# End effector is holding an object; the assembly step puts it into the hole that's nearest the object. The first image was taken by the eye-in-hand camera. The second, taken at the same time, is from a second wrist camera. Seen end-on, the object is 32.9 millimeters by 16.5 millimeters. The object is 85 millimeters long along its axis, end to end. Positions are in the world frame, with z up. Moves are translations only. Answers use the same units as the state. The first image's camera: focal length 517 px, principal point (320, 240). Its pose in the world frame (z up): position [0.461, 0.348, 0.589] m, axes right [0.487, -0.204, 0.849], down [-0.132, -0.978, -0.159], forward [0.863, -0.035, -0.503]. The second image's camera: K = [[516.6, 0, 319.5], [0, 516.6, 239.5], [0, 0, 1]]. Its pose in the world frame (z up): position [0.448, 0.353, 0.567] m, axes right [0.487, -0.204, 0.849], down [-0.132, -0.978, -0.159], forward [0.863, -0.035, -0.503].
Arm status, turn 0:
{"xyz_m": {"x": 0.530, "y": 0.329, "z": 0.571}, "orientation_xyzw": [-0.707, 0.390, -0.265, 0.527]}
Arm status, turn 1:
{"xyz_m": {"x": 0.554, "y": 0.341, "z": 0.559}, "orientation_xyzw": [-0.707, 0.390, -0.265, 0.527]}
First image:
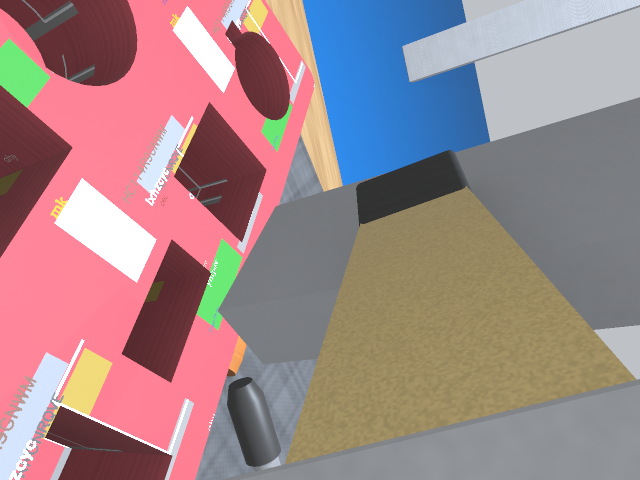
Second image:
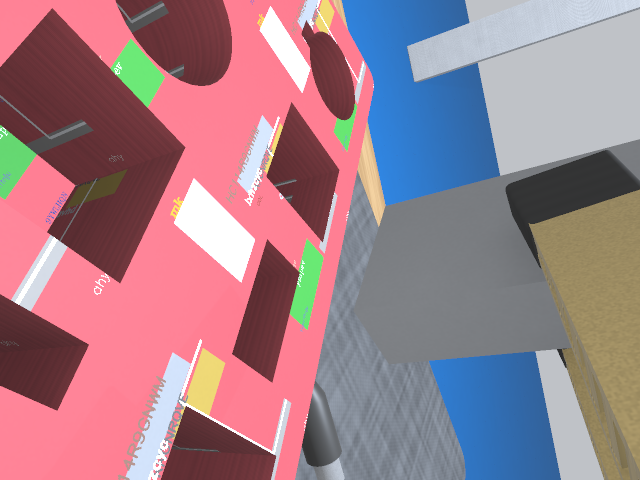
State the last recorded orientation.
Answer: [-0.707, 0.390, -0.265, 0.527]
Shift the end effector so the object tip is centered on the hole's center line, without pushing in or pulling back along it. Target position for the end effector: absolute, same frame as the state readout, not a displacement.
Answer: {"x": 0.558, "y": 0.337, "z": 0.559}
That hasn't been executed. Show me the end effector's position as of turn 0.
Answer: {"x": 0.530, "y": 0.329, "z": 0.571}
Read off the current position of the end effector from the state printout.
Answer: {"x": 0.554, "y": 0.341, "z": 0.559}
